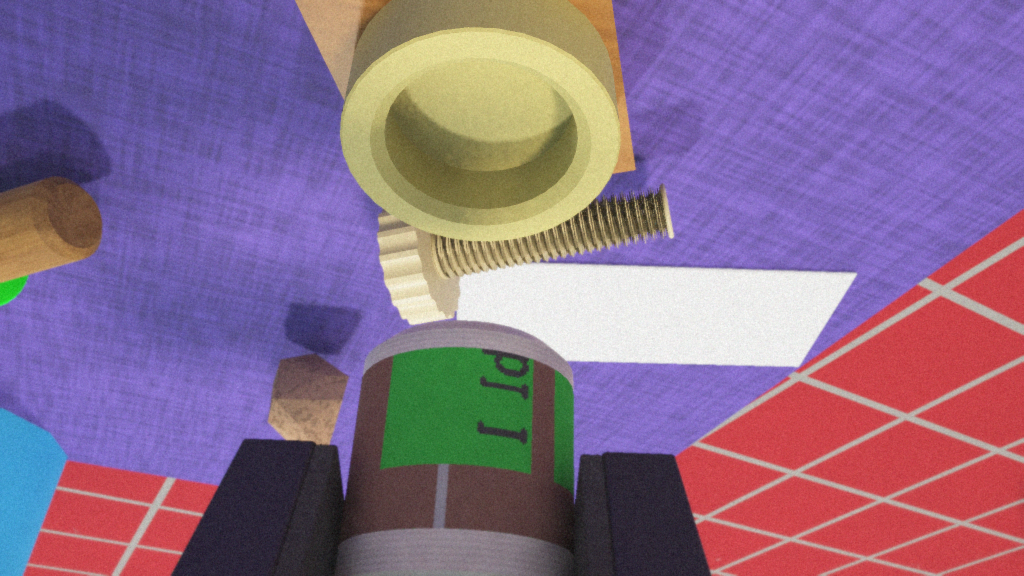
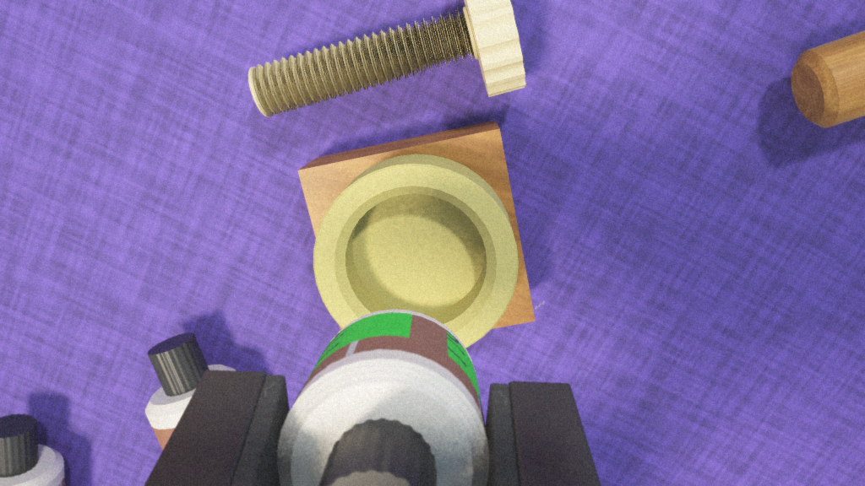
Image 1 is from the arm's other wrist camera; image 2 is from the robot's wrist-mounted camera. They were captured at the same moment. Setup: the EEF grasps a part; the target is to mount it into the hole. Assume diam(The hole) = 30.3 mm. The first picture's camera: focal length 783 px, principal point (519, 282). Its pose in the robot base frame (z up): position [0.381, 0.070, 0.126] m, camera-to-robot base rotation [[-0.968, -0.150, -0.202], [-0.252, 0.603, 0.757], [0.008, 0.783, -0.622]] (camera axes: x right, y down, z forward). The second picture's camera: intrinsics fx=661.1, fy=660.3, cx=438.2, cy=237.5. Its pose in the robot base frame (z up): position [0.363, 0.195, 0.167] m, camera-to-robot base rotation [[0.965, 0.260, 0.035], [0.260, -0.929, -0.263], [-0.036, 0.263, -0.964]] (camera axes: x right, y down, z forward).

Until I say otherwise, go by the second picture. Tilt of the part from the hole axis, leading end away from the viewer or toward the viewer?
away
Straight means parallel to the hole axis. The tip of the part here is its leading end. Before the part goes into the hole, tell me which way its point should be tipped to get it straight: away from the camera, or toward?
Toward
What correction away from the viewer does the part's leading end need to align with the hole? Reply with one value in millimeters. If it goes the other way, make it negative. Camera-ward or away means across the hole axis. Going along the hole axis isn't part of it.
-5
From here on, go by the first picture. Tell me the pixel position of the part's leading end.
(470, 359)
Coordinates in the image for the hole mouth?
(481, 150)
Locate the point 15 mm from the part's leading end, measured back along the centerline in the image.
(461, 487)
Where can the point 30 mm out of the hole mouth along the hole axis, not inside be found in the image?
(476, 305)
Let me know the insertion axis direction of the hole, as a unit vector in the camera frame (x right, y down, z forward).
[-0.01, -0.78, 0.62]
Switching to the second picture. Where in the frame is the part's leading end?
(396, 383)
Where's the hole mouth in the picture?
(415, 266)
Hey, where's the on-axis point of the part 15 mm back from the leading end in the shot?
(389, 423)
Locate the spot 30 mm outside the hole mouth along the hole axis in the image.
(402, 320)
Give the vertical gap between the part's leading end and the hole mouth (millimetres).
42
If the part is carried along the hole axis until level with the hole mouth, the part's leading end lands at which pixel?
(415, 290)
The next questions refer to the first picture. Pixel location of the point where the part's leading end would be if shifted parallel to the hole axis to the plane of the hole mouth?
(478, 124)
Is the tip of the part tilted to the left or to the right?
The tip is tilted to the right.
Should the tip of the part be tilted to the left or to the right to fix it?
The tip should be tilted to the left.
